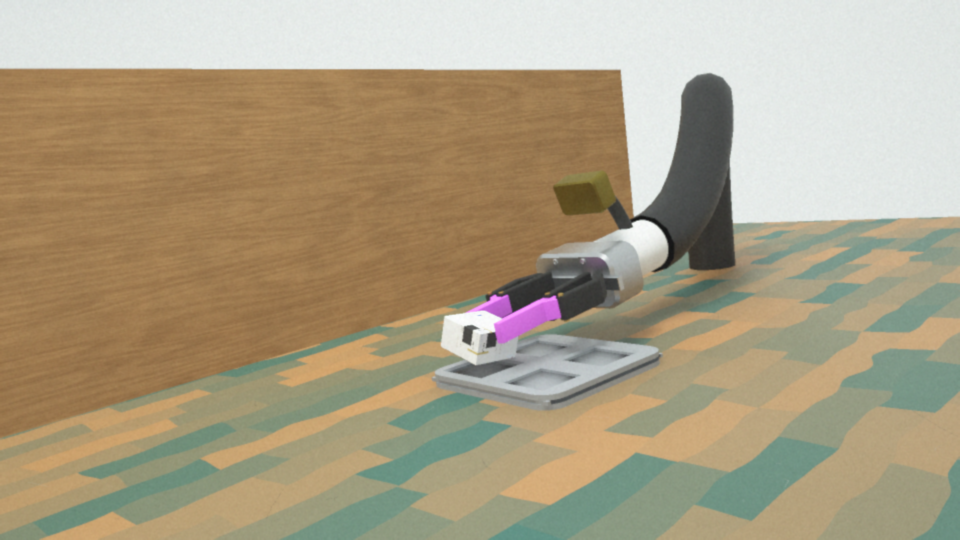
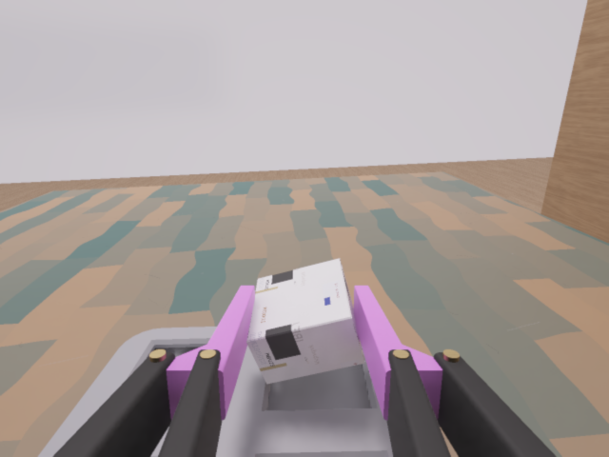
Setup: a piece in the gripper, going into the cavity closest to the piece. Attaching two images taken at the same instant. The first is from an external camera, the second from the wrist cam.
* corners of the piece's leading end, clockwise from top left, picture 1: x=441, y=346, x=480, y=340, x=514, y=357, x=475, y=365
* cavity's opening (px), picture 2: x=317, y=367
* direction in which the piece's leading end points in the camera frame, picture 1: [-0.13, 0.96, 0.24]
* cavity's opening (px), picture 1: x=483, y=366
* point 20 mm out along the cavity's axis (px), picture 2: x=316, y=333
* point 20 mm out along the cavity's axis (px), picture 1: x=480, y=343
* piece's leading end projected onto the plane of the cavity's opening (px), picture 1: x=479, y=368
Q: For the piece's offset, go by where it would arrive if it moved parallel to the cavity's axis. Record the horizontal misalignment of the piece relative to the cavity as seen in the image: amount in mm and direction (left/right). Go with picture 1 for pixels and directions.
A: 3.1 mm left
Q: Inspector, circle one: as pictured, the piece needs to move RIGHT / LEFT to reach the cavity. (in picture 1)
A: Right
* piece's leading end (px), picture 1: x=477, y=352
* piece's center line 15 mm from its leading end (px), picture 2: x=305, y=314
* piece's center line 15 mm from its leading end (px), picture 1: x=480, y=335
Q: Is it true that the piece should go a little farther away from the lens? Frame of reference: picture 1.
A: Yes
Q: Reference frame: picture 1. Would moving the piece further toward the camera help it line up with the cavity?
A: No
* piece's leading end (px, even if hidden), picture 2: x=313, y=337
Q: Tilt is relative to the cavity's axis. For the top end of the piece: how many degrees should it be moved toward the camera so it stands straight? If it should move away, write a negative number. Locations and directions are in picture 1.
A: -7°
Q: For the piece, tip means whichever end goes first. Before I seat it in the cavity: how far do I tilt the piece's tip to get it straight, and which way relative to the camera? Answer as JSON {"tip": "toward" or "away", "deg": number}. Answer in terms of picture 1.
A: {"tip": "toward", "deg": 7}
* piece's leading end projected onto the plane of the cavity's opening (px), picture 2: x=314, y=359
